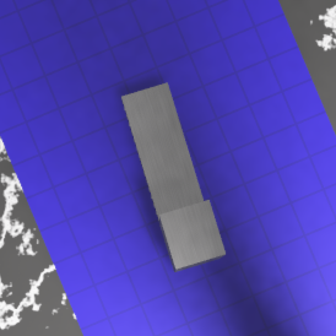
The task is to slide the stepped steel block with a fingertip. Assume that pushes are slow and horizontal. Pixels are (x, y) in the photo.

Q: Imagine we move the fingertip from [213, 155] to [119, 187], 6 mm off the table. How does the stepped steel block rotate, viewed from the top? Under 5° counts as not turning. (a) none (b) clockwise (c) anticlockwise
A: c
